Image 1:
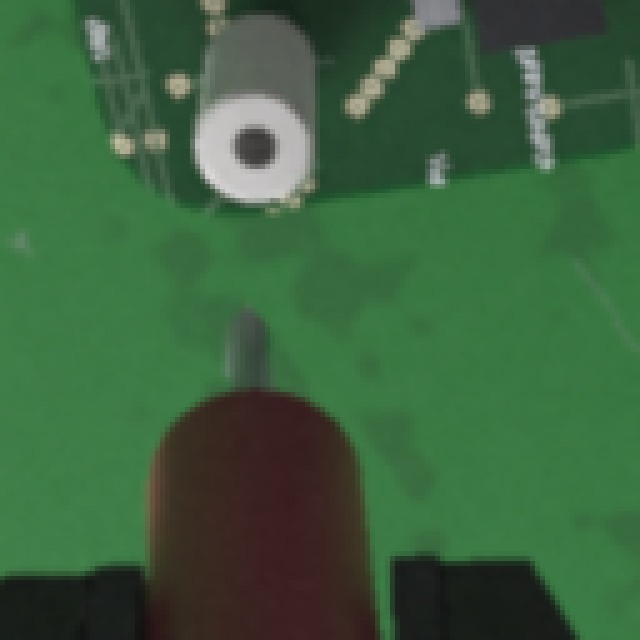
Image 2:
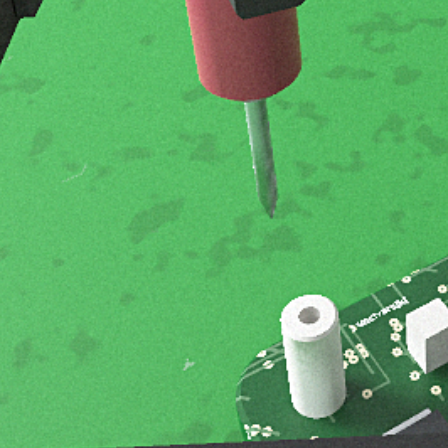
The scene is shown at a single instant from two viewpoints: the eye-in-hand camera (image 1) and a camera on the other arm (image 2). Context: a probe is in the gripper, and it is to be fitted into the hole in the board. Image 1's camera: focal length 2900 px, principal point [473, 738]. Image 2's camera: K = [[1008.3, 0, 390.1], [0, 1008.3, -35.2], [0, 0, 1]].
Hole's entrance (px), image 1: [255, 147]
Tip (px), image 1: [246, 307]
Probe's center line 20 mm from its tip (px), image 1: [254, 457]
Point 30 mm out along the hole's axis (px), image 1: [242, 335]
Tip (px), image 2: [271, 217]
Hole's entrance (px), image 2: [309, 315]
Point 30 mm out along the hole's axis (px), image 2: [288, 137]
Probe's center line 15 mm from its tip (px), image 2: [258, 124]
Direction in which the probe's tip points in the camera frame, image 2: [0.03, 0.83, 0.55]
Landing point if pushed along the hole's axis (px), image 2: [285, 322]
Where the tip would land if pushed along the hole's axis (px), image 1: [254, 194]
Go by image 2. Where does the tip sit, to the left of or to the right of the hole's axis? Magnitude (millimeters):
3 mm left
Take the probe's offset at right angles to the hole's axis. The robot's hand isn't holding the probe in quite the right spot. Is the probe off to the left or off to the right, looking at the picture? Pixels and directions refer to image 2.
It's off to the left.
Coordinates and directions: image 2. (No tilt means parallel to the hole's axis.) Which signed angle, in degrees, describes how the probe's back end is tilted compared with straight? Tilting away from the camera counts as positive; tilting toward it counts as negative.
-2.7°
